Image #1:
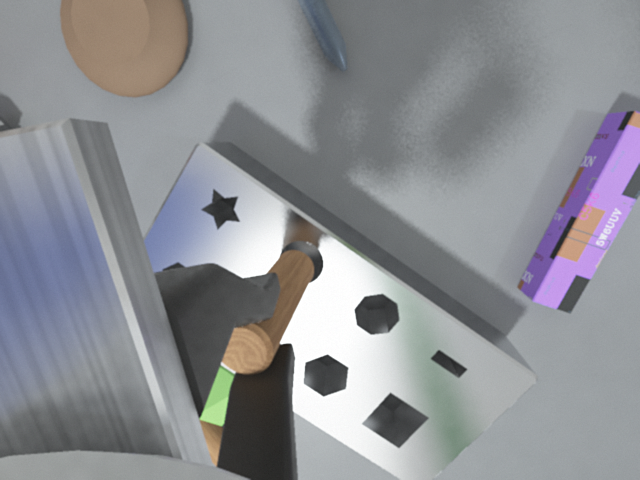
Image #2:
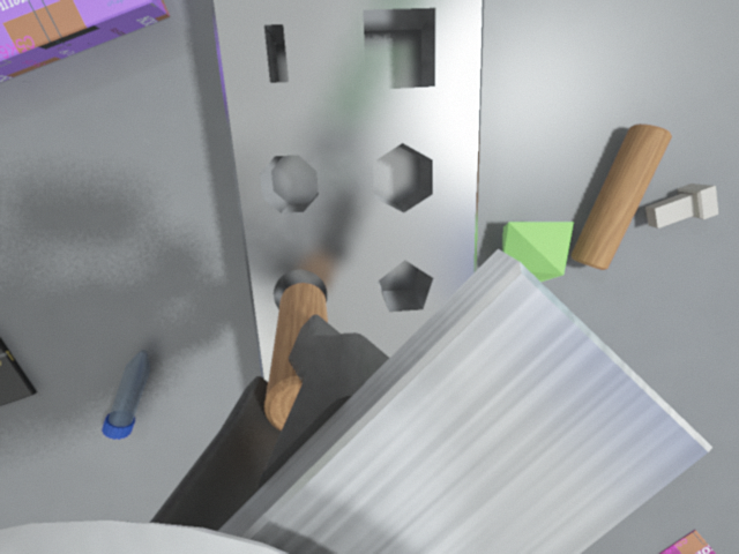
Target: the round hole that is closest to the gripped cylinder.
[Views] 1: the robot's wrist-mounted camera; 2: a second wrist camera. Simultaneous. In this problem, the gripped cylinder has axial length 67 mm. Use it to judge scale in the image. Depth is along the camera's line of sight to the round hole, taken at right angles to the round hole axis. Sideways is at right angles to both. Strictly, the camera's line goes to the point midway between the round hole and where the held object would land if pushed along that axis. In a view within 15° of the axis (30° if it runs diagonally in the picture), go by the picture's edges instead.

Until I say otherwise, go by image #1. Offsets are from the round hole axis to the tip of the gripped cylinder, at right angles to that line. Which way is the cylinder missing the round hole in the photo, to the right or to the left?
It's missing it to the left.

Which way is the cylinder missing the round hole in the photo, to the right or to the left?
It's missing it to the left.

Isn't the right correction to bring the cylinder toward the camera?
Yes

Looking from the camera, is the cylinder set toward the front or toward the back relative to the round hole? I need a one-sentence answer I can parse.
It is set toward the back.

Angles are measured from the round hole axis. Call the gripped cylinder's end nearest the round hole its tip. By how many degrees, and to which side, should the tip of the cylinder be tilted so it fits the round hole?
4° to the left

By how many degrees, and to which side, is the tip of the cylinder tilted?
4° to the right

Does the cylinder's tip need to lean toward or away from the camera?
It needs to lean away from the camera.
